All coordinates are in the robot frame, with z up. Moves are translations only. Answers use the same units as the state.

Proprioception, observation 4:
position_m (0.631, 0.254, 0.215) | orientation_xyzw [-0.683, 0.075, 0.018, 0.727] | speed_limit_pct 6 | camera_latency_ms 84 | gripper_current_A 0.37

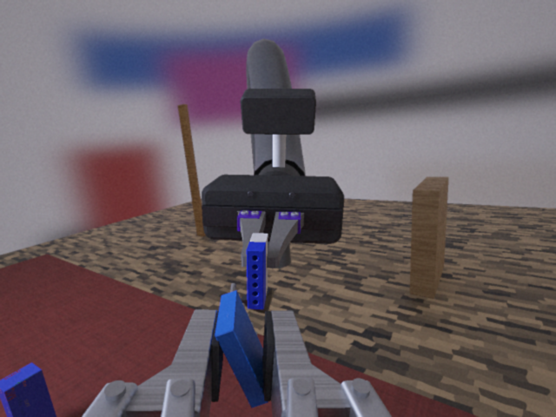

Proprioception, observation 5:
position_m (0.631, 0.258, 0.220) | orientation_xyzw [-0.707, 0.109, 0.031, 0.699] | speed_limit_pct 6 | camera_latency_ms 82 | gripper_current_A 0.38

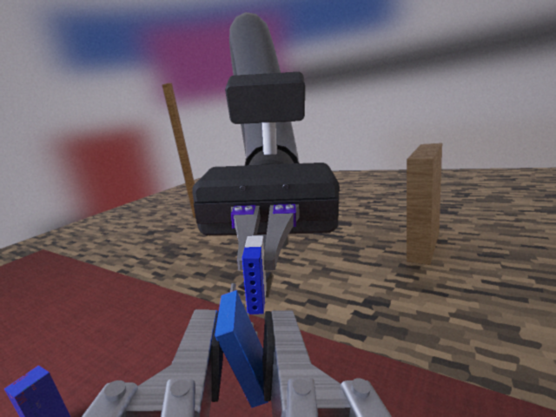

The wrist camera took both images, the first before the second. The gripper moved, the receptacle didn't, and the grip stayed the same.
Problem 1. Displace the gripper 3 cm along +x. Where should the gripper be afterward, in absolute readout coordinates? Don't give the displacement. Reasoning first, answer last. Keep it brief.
Now at (0.631, 0.258, 0.220)
Move by (0.030, 0.000, 0.000)
x: 0.631 + 0.030 = 0.661
y: 0.258 + 0.000 = 0.258
z: 0.220 + 0.000 = 0.220
Final answer: (0.661, 0.258, 0.220)
